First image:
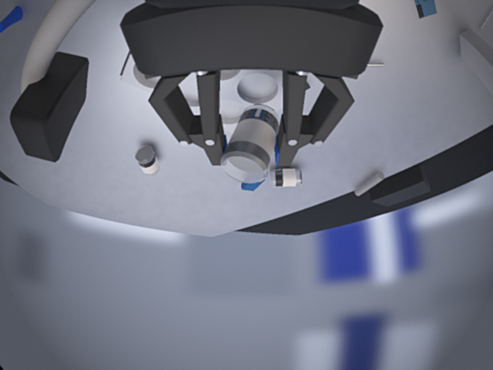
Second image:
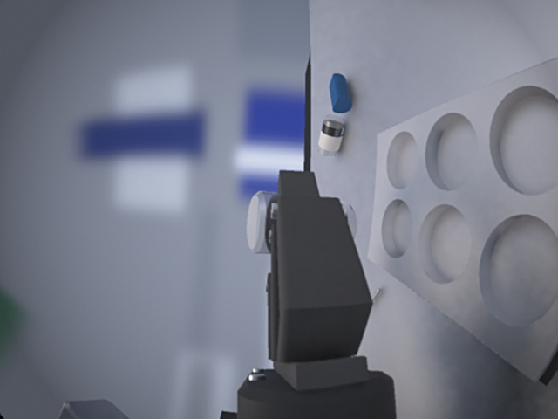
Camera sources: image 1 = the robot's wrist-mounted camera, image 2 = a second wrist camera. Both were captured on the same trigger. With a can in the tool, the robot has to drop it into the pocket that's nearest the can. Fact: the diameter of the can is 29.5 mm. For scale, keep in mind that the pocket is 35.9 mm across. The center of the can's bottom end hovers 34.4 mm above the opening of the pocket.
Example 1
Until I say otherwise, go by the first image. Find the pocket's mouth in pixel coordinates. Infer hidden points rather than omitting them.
[257, 89]

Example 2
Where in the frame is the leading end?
[261, 118]

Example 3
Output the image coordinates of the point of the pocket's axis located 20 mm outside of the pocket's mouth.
[258, 105]

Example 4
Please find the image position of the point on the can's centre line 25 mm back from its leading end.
[253, 140]

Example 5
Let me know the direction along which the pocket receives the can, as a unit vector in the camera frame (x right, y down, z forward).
[0.00, -0.92, 0.39]

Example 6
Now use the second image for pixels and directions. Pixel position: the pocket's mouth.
[395, 228]

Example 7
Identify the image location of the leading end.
[342, 227]

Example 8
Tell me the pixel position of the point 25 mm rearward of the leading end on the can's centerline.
[303, 225]

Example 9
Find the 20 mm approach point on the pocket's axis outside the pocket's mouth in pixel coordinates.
[367, 227]

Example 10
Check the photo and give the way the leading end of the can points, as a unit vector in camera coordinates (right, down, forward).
[0.93, 0.09, 0.36]

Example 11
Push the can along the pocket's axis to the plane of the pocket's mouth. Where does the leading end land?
[393, 229]

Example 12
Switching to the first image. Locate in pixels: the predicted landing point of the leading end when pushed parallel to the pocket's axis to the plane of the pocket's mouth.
[260, 90]

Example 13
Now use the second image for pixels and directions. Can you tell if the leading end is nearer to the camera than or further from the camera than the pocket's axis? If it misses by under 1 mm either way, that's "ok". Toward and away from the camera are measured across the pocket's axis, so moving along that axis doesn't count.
further

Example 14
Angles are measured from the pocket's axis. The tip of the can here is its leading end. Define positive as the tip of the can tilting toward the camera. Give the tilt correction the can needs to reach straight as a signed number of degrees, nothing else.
17

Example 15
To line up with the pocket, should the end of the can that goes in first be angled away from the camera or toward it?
toward

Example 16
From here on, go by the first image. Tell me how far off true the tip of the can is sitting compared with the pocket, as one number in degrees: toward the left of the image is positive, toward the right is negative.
-14°

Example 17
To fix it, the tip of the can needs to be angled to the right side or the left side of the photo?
It needs to be angled to the left side.
